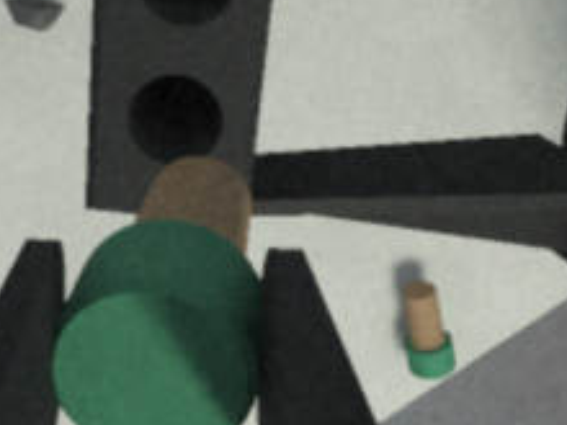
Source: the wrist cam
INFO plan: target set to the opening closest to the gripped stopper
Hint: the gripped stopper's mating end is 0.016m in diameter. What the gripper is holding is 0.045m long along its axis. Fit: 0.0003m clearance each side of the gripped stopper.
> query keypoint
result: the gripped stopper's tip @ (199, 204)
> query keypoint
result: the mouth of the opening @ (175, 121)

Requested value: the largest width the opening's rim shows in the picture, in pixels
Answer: 96 px
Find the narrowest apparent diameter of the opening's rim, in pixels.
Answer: 90 px
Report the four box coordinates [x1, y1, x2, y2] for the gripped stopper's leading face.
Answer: [148, 156, 251, 251]
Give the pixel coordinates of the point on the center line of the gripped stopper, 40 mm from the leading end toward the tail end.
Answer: (156, 353)
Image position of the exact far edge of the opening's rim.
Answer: (165, 164)
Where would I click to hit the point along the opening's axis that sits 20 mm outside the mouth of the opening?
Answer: (162, 163)
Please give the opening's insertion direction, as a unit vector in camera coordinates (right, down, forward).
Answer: [0.11, -0.41, 0.91]
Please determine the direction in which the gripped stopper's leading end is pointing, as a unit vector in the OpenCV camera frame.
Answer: [0.15, -0.41, 0.90]
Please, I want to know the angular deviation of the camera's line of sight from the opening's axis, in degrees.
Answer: 20 deg
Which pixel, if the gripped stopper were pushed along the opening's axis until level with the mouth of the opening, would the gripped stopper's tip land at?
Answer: (212, 135)
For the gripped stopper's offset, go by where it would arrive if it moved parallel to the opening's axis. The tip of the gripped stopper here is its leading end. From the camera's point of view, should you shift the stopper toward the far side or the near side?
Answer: The near side
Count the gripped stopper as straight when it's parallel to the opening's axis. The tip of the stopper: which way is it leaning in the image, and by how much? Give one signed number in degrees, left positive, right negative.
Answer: -2°
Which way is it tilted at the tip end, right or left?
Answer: right
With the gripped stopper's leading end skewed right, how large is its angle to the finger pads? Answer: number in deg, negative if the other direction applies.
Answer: 8
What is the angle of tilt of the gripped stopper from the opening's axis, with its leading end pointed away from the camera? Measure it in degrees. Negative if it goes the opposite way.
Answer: -1
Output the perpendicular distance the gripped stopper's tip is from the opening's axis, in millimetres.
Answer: 6.9 mm
